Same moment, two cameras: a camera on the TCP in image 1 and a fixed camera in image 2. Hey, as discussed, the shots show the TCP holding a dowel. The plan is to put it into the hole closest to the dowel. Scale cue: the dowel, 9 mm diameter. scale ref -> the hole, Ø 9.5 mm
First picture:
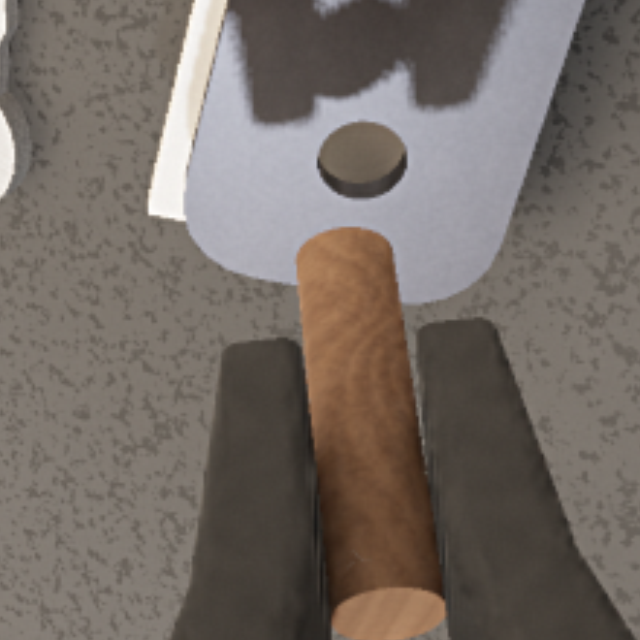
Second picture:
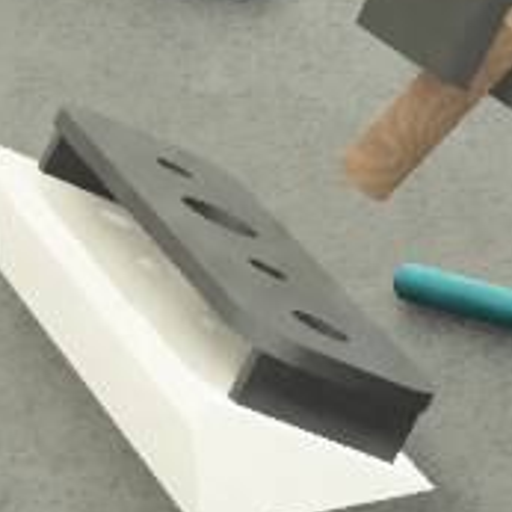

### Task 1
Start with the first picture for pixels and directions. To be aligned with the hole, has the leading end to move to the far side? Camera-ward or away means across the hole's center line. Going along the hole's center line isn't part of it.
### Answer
Yes
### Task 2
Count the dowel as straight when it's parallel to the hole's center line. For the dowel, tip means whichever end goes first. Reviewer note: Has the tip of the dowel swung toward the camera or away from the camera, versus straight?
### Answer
The tip has swung 19.0° toward the camera.
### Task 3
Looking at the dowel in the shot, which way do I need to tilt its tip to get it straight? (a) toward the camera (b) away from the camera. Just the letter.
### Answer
b
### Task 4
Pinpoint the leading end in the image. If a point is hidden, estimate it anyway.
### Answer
[344, 257]
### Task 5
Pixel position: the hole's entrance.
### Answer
[362, 160]
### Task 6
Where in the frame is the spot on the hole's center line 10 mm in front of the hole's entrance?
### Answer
[369, 212]
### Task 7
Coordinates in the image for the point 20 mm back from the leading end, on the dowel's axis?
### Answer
[368, 452]
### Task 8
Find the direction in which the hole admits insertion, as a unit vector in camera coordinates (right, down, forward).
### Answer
[-0.03, -0.42, 0.91]
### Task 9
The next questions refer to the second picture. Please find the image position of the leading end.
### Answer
[363, 179]
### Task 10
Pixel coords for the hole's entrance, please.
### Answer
[320, 326]
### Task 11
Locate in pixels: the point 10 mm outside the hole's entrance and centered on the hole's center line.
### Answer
[351, 267]
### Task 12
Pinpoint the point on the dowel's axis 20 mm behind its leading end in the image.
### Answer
[451, 85]
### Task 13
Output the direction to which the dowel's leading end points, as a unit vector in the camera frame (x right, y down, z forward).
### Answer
[-0.68, 0.66, 0.30]
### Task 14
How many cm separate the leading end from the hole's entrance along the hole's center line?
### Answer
2.24 cm
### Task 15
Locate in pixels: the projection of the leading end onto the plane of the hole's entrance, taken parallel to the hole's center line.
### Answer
[292, 311]
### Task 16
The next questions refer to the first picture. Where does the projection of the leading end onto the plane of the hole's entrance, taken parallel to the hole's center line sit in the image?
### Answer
[331, 134]
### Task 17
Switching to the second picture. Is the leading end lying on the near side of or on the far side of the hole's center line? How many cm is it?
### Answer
0.03 cm to the far side
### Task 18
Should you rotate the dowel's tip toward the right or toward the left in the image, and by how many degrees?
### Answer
Toward the right, 14.3°
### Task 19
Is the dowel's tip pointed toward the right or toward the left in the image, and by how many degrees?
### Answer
Toward the left, 14.3°
